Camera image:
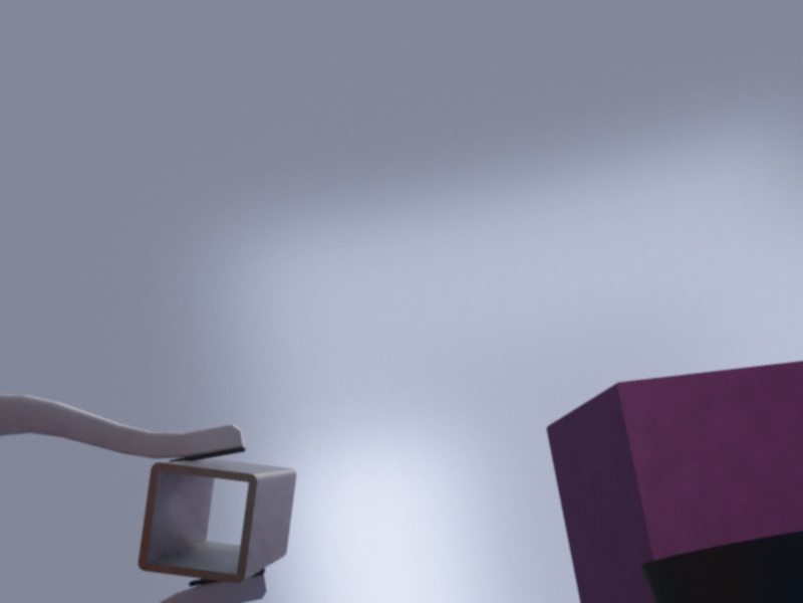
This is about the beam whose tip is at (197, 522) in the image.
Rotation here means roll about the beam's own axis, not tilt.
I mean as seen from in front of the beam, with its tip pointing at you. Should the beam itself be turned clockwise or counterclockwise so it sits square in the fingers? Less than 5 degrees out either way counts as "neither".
counterclockwise
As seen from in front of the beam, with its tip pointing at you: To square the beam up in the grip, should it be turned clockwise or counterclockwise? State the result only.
counterclockwise
